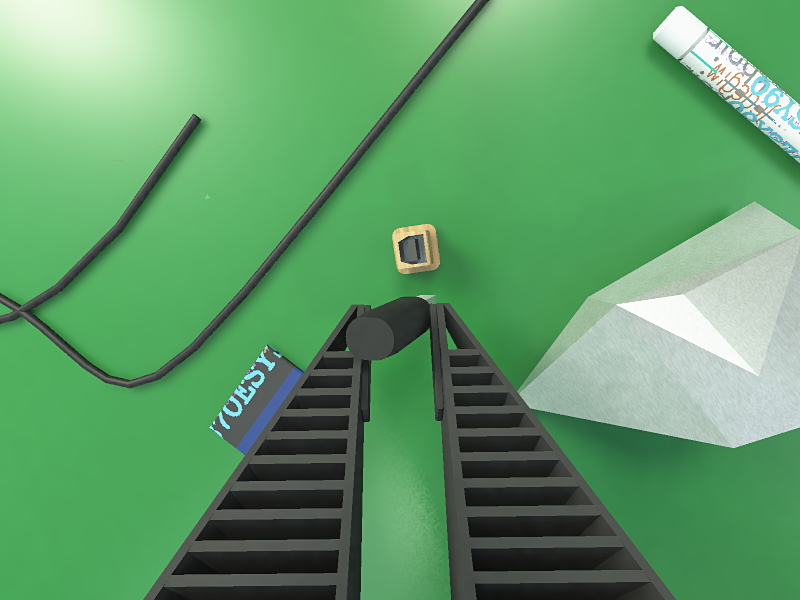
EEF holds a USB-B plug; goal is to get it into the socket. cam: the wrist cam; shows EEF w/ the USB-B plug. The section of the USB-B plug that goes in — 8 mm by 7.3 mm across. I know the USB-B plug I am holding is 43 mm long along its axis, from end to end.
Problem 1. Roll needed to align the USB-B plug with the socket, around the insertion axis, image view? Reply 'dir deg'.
ccw 7

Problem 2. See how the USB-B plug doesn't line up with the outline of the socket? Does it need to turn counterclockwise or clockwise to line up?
counterclockwise

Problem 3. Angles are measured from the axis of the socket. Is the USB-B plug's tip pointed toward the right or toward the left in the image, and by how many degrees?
Toward the right, 11°

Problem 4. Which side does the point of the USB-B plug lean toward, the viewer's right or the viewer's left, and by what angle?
The viewer's right, 11°

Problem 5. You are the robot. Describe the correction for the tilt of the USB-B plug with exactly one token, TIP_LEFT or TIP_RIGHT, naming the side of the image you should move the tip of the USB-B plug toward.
TIP_LEFT

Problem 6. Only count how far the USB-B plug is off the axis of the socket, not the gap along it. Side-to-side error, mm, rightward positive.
4.0 mm

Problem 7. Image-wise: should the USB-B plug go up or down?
Up

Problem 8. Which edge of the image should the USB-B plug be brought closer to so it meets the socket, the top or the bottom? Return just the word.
top

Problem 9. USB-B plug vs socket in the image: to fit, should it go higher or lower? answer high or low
high
